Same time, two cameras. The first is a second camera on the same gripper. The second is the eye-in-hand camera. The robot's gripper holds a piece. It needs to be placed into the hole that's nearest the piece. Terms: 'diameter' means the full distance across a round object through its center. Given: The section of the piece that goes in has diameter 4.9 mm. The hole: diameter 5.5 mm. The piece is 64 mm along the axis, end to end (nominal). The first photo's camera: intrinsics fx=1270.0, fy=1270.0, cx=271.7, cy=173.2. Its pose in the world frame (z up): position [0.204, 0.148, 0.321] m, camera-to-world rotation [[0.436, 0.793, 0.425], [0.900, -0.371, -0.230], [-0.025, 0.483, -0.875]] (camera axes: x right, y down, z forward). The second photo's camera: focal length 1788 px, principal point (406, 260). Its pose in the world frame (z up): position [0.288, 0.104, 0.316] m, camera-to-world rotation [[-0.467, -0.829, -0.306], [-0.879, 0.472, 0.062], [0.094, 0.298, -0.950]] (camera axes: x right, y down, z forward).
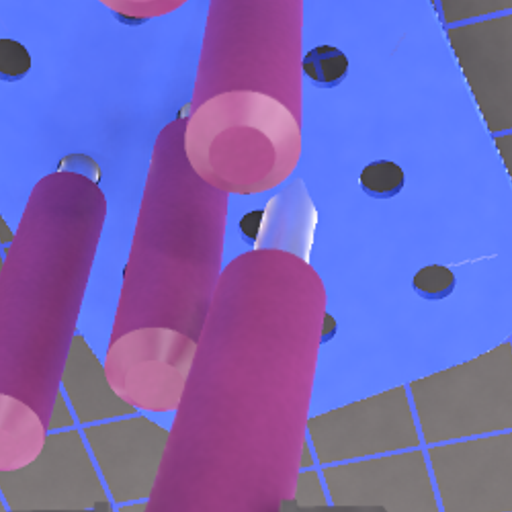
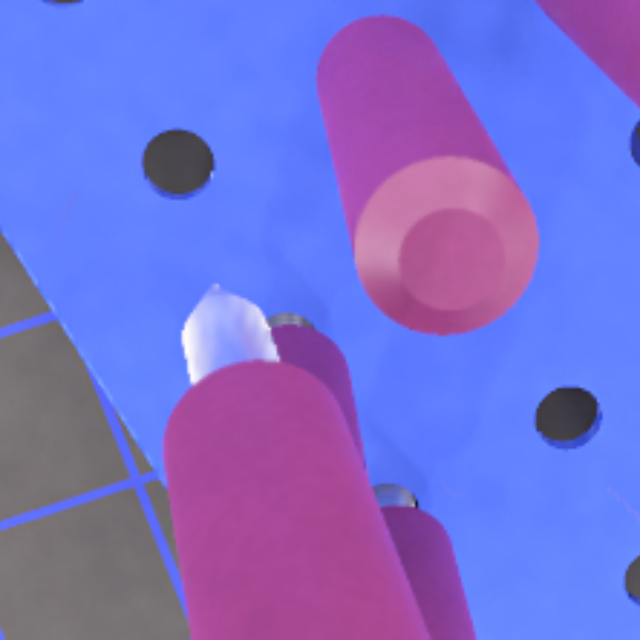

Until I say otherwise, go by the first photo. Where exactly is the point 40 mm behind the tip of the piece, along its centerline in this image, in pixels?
(238, 434)
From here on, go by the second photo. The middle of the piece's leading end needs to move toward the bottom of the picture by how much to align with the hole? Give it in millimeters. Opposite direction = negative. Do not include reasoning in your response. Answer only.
-1
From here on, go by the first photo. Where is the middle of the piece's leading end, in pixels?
(298, 180)
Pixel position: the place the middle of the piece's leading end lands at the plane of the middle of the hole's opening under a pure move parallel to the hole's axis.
(300, 61)
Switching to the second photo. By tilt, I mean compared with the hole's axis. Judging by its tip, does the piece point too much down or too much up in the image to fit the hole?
up
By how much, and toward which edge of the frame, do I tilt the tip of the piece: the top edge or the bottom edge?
3° toward the bottom edge
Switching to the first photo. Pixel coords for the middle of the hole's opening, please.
(325, 67)
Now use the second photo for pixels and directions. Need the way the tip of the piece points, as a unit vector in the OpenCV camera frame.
[-0.19, -0.34, 0.92]
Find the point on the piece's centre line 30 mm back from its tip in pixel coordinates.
(277, 524)
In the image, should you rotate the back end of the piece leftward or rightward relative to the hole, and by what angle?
Leftward, 6°
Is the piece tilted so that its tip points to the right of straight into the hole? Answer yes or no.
no
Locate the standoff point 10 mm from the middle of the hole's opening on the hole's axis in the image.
(173, 200)
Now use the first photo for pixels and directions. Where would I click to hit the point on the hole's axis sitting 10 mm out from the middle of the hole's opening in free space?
(326, 103)
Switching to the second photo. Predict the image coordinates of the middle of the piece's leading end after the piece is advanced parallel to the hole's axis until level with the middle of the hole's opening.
(217, 171)
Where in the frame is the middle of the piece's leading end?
(213, 290)
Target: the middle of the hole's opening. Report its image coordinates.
(177, 164)
